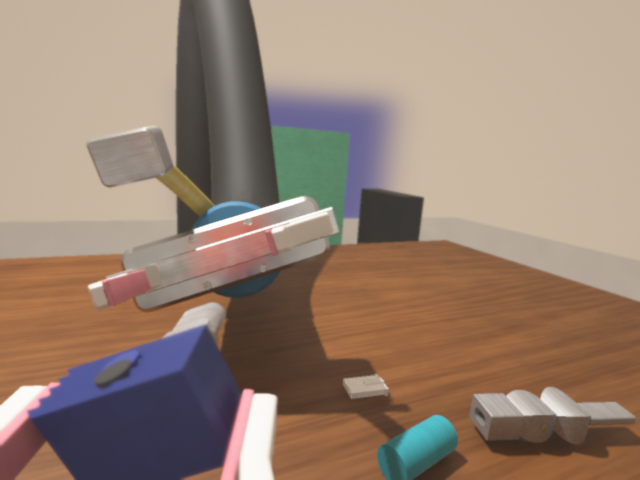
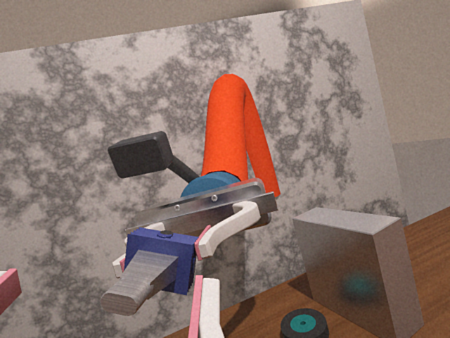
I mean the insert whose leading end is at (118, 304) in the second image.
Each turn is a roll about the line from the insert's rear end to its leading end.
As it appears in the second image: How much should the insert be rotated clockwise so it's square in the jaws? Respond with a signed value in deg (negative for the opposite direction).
-23
